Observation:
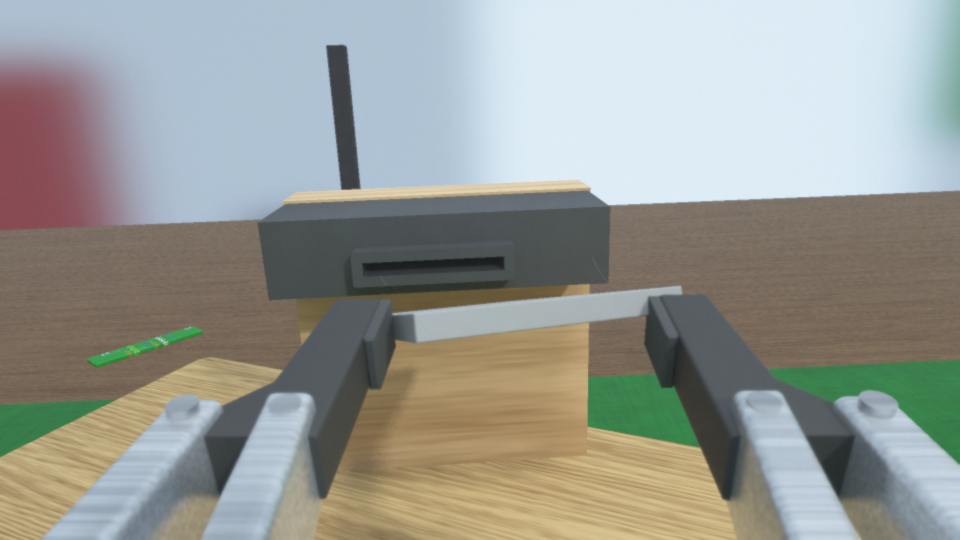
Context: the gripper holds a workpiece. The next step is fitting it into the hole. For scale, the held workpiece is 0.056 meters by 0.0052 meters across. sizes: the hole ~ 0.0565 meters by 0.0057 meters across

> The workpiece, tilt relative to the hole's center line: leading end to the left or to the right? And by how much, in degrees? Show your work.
Leading end at (435, 316)
50 mm back along its center line: (479, 315)
If it were straight, that would be at (429, 383)
The difference has a component of 43.3 px to the right
At about 3.75 px/mm, that's 43.3 / 3.75 = 11.5 mm
Its rear end leans asin(11.5 / 50) = 13° that way, so its leading end points to the left
Final answer: left, 13°
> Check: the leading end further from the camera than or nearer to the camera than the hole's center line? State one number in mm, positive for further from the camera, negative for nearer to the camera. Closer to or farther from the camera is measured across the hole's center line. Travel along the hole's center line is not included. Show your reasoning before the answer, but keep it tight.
Leading end at (435, 316), hole at (433, 266)
Gap along the axis ≈ 36.2 mm
Pushed straight in, it lands at (437, 284)
Its miss has a component of 17.7 px further from the camera
Scale that way ≈ 2.39 px/mm
Offset = 17.7 / 2.39 = 7.4 mm
Final answer: 7.4
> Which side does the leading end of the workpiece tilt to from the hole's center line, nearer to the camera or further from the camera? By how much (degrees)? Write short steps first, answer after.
Leading end at (435, 316)
50 mm back along its center line: (479, 315)
If it were straight, that would be at (429, 383)
The difference has a component of 64.2 px nearer to the camera
At about 3.47 px/mm, that's 64.2 / 3.47 = 18.5 mm
Its rear end leans asin(18.5 / 50) = 22° that way, so its leading end points further from the camera
Final answer: further, 22°
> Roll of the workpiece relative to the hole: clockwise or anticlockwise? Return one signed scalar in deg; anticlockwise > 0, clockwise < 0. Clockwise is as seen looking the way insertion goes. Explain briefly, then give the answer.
Across its leading end, its midline runs from (434, 309) to (435, 324)
Matched to the hole, that would run from (434, 309) to (435, 324)
So it's rolled about 0°
Final answer: 0
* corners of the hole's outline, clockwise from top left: (361, 263), (504, 256), (504, 270), (363, 277)
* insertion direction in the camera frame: [-0.05, -0.29, 0.96]
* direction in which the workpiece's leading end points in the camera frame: [-0.32, 0.07, 0.95]
